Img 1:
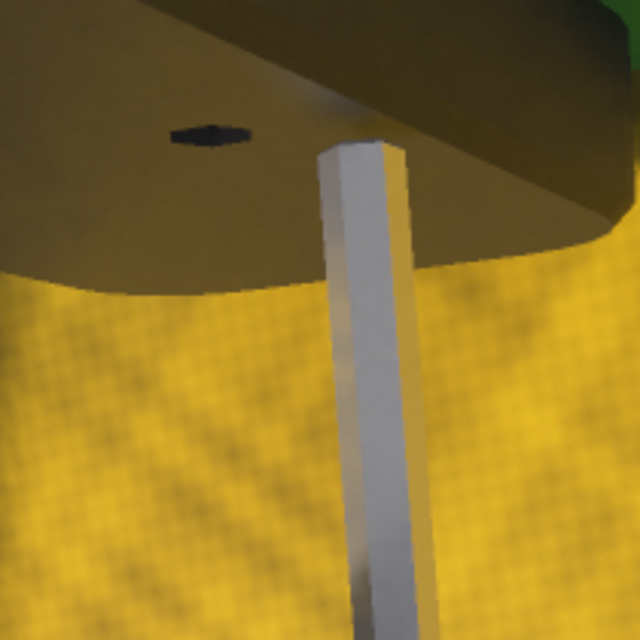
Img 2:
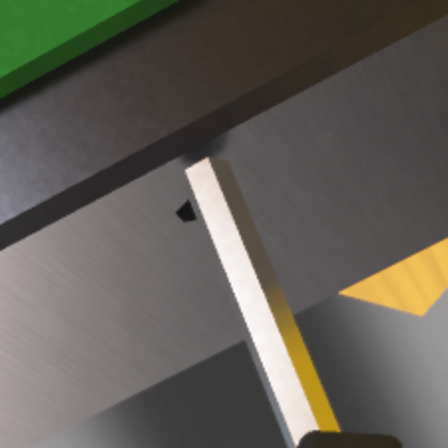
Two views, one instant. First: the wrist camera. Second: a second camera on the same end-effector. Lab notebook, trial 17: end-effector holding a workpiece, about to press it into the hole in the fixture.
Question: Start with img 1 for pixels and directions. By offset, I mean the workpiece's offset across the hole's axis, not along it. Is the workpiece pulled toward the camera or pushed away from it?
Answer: pulled
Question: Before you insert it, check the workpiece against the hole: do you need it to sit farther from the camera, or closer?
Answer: Farther
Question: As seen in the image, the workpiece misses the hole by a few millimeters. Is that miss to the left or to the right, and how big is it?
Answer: To the right, 8.8 mm
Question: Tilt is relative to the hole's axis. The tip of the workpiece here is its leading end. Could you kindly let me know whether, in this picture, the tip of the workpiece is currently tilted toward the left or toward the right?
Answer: The tip is tilted toward the left.
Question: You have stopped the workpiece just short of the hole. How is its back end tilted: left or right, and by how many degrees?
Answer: Right, 2°
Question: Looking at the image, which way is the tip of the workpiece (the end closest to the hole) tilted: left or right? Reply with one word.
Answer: left
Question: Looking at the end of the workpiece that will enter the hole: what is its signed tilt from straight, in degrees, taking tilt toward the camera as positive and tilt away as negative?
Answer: -2°
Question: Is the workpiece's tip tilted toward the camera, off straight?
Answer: No.
